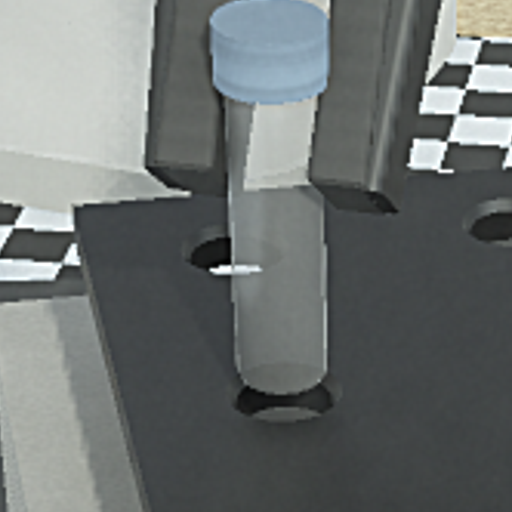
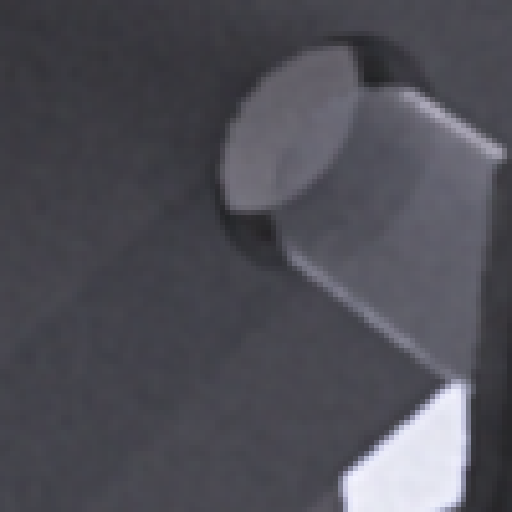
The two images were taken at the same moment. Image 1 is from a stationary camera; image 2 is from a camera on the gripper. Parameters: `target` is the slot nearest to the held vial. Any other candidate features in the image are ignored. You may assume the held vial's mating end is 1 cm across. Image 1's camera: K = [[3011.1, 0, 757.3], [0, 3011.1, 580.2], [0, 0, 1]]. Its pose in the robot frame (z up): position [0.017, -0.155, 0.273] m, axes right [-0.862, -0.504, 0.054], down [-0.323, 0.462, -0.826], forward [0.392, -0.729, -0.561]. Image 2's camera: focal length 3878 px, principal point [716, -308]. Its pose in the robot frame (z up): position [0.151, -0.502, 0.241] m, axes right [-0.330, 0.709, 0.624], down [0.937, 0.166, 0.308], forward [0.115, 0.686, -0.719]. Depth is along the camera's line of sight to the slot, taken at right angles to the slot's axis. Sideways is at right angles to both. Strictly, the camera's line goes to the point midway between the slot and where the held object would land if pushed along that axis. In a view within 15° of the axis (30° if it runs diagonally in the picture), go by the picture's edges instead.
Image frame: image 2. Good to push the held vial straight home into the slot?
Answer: Yes. It's lined up and straight, so push it straight in.
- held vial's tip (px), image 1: [282, 373]
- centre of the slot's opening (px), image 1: [284, 391]
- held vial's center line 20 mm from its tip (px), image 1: [276, 211]
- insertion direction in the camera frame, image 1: [-0.05, 0.83, 0.56]
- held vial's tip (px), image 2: [351, 175]
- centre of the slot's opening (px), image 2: [327, 154]
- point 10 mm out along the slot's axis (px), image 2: [444, 238]
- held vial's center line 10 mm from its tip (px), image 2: [470, 260]
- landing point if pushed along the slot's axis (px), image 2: [325, 157]
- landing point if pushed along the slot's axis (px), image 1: [283, 390]
